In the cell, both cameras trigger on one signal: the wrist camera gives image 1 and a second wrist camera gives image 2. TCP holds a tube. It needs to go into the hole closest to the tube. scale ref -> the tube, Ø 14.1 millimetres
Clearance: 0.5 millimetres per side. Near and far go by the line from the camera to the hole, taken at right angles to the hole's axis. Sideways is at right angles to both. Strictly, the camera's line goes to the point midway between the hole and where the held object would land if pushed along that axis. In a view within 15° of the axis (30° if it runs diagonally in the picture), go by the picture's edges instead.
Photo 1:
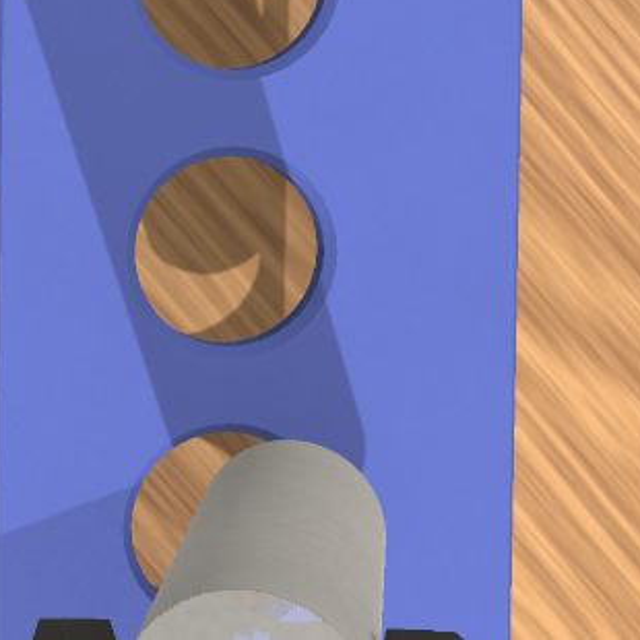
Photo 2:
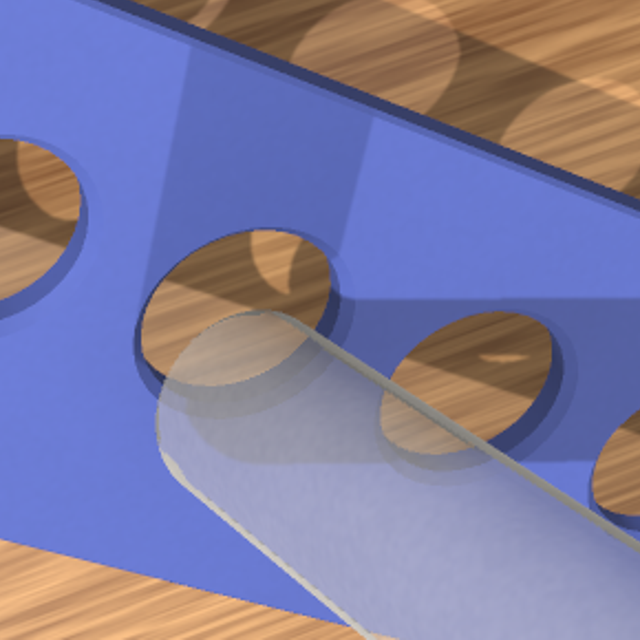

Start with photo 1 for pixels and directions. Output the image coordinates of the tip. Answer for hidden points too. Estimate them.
(291, 528)

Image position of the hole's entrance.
(228, 528)

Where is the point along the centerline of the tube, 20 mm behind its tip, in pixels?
(277, 586)

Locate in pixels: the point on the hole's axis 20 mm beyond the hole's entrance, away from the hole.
(295, 597)

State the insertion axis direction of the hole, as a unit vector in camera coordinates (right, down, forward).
[-0.04, -0.04, 1.00]

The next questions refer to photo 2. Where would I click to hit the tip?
(238, 400)

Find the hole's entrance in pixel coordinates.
(245, 325)

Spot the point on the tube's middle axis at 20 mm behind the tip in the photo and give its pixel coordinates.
(390, 512)

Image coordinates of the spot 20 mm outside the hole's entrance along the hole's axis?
(347, 508)

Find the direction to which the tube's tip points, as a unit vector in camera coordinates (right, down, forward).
[-0.45, -0.23, 0.86]

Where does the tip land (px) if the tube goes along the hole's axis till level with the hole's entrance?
(224, 373)

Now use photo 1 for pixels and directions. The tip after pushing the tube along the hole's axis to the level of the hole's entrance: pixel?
(281, 519)

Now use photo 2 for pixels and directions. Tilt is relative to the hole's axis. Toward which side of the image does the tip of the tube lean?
Left

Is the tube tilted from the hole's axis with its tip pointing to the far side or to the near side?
far side

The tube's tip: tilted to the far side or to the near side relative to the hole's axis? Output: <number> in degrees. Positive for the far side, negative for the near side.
9.3

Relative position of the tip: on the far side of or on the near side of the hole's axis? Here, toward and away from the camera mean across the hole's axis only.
far side

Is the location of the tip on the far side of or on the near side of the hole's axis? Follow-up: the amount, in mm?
3.1 mm to the far side
